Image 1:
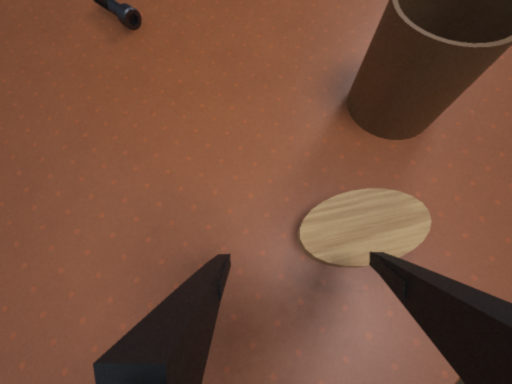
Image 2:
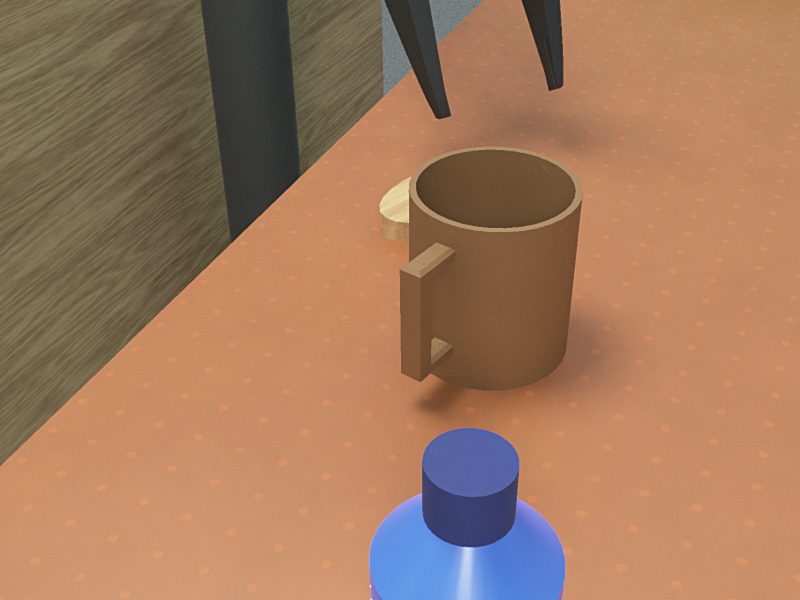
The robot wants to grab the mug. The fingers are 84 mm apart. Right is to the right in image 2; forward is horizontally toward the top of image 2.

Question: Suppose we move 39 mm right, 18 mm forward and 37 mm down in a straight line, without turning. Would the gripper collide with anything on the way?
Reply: No
